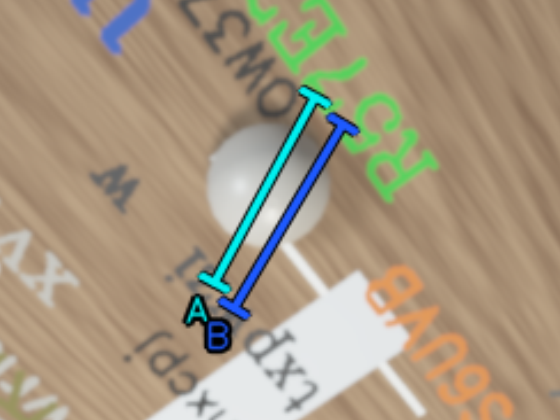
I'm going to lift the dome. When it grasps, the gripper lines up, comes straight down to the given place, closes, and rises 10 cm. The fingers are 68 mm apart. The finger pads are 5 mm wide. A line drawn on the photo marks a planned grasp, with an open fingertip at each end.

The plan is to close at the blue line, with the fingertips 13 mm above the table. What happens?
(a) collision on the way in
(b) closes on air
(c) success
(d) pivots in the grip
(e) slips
e
